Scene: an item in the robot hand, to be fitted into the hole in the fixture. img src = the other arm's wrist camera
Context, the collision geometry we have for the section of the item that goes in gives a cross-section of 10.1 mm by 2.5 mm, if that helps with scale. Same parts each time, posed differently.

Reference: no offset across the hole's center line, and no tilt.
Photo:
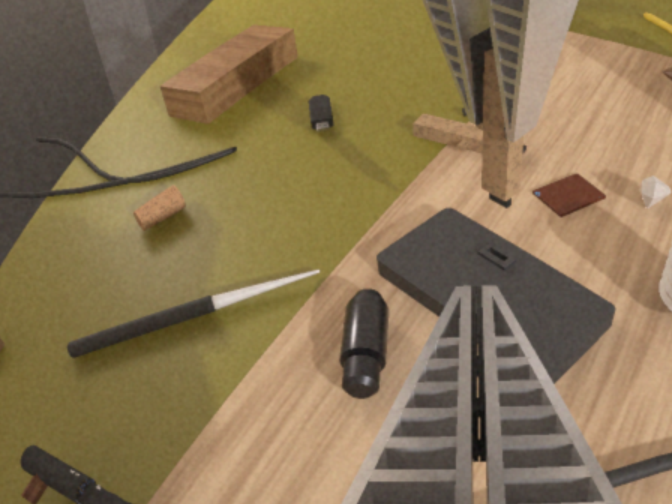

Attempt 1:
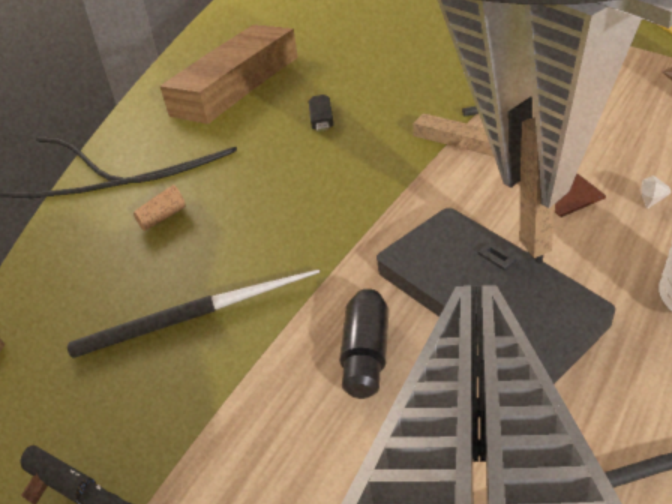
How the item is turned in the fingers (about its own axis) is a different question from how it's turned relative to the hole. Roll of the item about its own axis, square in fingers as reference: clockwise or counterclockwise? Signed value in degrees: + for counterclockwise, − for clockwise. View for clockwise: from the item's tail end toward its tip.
-21
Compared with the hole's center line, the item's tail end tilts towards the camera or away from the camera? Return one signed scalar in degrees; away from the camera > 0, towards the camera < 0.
0
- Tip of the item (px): (534,256)
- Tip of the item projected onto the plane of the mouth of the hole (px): (534,257)
